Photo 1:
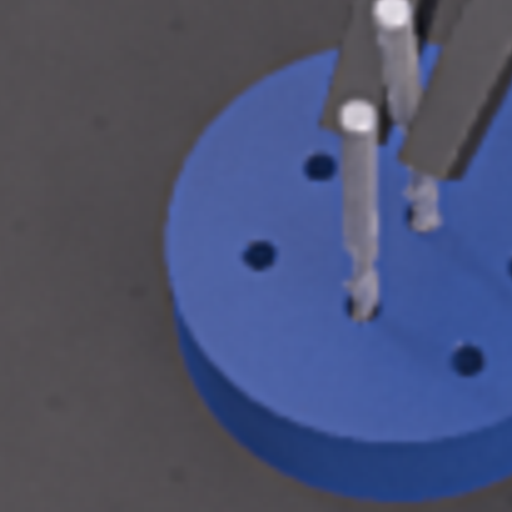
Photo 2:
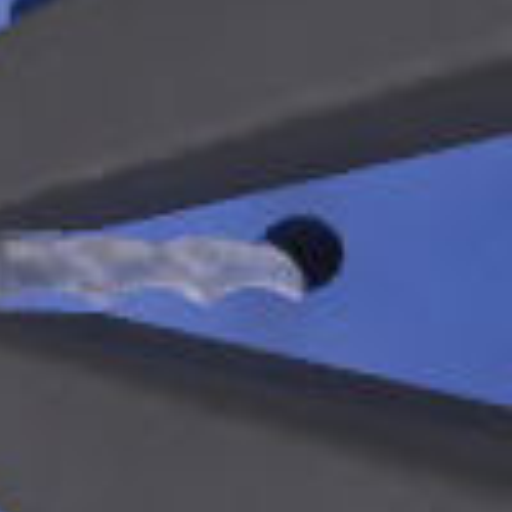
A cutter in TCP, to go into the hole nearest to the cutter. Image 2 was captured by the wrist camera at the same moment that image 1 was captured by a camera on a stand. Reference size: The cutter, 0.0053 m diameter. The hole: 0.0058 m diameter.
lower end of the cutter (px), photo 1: [425, 223]
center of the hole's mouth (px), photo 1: [421, 216]
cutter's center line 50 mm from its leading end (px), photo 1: [404, 89]
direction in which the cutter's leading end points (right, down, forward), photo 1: [0.11, 0.46, 0.88]
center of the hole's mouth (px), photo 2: [299, 253]
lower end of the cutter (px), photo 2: [280, 271]
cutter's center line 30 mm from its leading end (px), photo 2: [47, 271]
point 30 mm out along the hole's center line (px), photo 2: [130, 251]
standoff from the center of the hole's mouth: 0.4 mm
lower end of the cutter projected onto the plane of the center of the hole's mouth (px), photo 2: [282, 271]
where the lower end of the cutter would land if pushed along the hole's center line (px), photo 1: [425, 224]

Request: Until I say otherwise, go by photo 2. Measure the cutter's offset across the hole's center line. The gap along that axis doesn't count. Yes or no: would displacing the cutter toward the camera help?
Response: Yes

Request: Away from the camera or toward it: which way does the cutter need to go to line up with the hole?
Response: toward

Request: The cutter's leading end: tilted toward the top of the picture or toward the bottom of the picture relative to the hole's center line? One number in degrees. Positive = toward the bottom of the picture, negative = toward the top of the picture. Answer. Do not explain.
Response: 0

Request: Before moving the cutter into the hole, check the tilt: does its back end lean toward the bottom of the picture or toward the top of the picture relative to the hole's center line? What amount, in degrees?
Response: 0°

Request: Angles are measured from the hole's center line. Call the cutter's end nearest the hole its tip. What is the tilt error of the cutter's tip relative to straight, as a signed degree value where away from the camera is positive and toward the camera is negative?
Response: -8°

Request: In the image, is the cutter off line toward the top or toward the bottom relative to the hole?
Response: Toward the bottom

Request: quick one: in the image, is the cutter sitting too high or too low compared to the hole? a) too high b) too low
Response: b
